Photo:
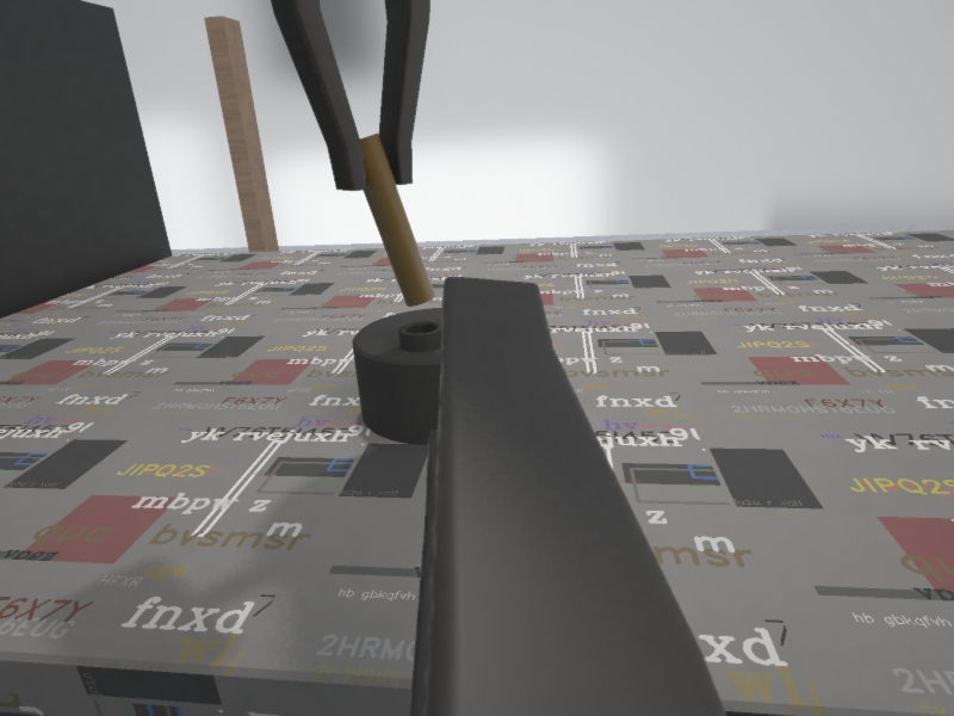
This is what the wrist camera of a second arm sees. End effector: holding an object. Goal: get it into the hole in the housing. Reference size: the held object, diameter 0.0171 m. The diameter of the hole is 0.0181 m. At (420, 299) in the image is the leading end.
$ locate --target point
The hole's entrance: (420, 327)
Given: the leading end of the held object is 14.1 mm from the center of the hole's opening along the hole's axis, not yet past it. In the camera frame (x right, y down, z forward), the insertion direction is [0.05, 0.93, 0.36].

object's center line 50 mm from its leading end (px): (388, 212)
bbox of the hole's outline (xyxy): [404, 322, 437, 332]
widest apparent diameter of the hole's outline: 33 px
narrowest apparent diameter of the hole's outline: 10 px
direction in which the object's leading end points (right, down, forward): [0.30, 0.87, 0.39]
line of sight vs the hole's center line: 71.8 deg
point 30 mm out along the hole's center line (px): (415, 274)
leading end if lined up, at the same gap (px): (418, 302)
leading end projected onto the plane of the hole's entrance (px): (422, 324)
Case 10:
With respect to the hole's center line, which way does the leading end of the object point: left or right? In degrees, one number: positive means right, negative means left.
14.5
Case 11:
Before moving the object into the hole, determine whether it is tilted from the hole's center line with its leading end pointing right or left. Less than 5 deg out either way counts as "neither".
right
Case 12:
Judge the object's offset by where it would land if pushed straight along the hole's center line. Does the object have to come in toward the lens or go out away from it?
in
